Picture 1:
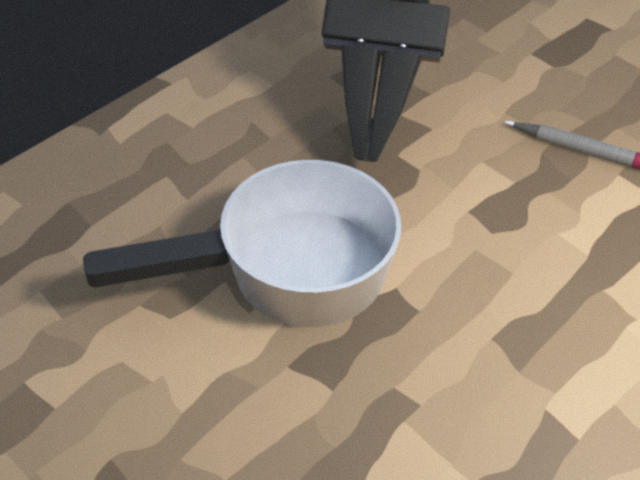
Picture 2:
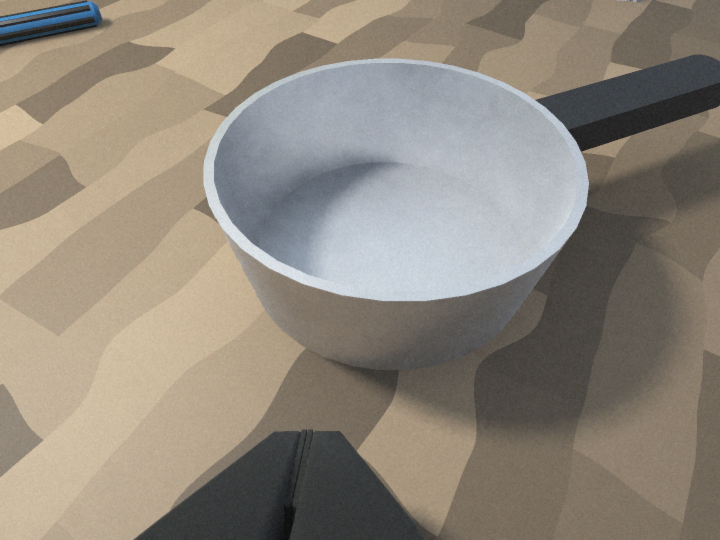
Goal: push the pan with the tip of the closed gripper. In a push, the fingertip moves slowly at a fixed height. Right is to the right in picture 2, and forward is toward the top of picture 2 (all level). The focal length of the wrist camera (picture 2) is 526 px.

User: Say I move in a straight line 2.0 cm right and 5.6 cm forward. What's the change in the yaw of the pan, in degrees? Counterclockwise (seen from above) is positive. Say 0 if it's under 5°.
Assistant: 0

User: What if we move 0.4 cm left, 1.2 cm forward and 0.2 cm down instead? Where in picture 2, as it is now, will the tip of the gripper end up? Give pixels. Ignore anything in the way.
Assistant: [298, 406]

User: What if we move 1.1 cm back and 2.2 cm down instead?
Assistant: [311, 515]

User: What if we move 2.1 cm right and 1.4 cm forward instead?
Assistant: [386, 395]

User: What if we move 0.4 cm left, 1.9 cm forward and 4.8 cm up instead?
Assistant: [278, 274]
